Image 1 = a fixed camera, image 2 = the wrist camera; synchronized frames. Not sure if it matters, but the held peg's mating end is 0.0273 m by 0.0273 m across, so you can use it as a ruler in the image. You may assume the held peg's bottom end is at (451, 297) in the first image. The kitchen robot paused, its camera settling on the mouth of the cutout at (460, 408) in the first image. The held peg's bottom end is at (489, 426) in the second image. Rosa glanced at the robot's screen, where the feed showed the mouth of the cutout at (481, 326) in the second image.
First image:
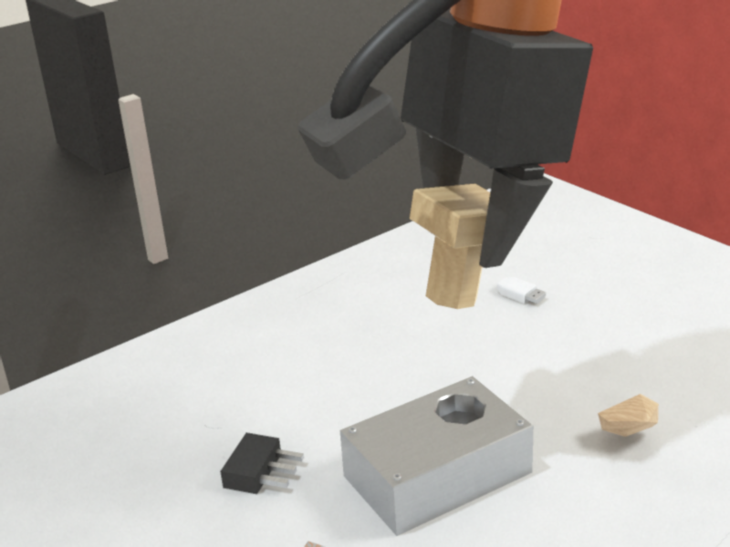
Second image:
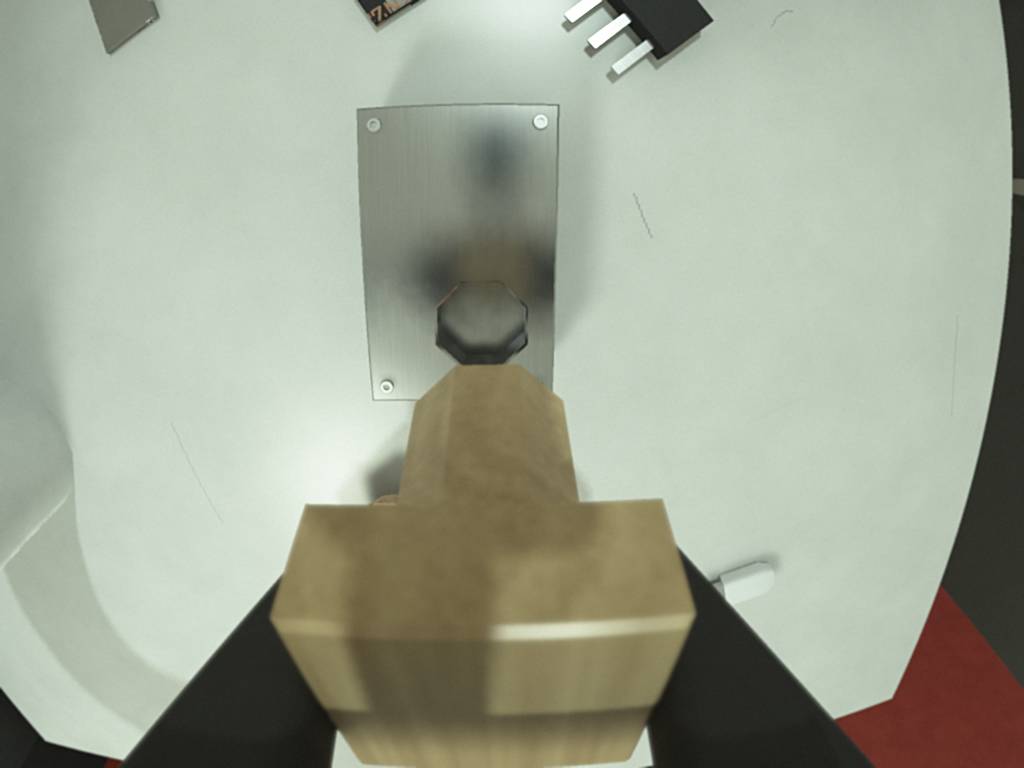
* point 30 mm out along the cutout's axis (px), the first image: (459, 365)
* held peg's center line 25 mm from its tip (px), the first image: (458, 255)
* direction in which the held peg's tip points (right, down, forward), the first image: [-0.12, 0.91, 0.40]
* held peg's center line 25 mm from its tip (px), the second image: (488, 524)
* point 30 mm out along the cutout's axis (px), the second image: (478, 358)
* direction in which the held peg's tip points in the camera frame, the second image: [-0.02, -0.56, 0.83]
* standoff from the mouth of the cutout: 74.9 mm
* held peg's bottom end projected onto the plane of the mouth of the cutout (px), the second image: (492, 318)
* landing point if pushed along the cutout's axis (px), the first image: (453, 406)

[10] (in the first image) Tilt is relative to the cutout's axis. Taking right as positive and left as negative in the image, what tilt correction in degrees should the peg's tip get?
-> 10°

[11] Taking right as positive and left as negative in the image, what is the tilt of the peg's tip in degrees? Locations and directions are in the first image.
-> -10°

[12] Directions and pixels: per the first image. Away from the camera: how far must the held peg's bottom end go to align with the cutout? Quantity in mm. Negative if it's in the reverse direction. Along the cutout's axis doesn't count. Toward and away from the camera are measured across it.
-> -1.4

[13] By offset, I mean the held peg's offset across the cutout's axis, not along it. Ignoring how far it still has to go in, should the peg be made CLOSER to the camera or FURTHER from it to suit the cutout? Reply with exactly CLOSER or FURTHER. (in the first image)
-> CLOSER

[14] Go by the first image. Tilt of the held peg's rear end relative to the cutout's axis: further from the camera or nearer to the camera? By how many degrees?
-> 7° further

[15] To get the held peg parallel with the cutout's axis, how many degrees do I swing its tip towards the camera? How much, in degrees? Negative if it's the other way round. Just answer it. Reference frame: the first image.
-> -7
